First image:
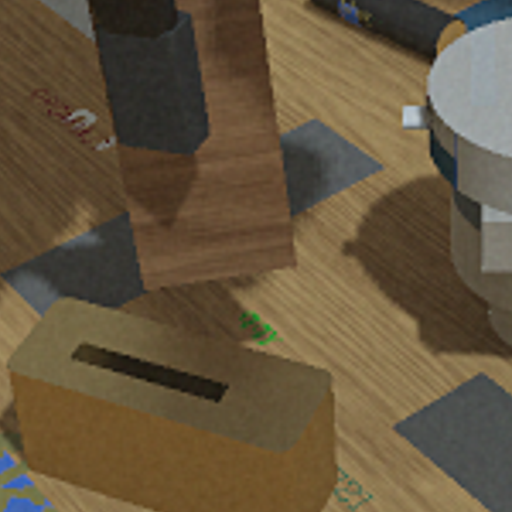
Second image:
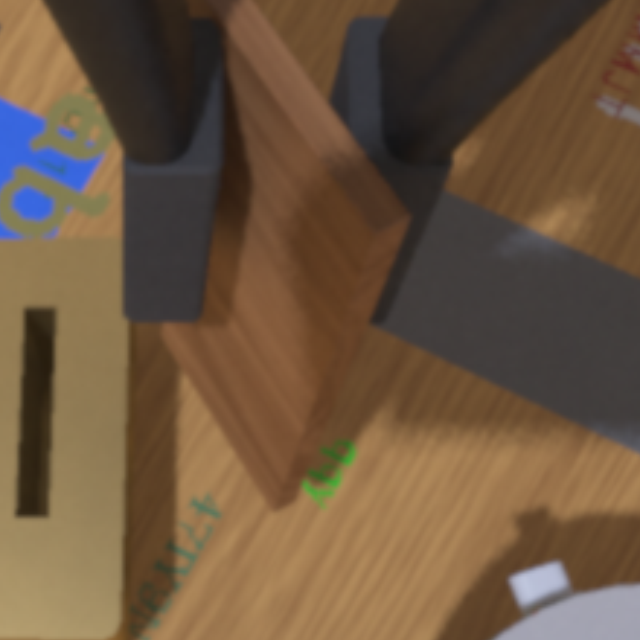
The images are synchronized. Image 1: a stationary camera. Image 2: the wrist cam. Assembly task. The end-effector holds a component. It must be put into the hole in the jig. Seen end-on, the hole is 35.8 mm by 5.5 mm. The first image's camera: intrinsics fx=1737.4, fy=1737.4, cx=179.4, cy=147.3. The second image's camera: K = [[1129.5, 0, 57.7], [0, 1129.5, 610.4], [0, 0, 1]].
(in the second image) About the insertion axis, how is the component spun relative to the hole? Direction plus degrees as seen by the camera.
CCW 30°
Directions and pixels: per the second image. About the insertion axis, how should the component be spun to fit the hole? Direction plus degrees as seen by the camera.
CW 30°
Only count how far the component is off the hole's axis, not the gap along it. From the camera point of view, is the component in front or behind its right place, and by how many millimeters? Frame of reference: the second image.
In front, 6.7 mm
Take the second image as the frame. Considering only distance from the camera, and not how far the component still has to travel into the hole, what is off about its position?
It is too close to the camera
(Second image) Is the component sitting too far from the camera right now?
No
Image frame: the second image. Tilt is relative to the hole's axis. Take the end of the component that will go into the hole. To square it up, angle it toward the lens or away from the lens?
Away from the lens
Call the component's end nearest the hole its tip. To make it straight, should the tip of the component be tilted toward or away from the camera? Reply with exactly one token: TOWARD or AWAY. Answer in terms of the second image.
AWAY
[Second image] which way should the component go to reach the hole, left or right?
left
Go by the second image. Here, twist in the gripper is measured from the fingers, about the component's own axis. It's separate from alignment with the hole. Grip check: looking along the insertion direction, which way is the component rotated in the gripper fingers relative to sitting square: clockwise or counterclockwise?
Counterclockwise
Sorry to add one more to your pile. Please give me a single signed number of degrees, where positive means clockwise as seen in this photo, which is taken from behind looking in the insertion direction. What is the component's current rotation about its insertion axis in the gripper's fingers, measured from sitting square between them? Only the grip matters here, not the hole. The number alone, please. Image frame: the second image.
-30
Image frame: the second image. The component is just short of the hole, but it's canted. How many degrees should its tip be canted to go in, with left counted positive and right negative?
-3°
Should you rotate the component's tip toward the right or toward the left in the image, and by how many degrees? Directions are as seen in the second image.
Toward the right, 3°
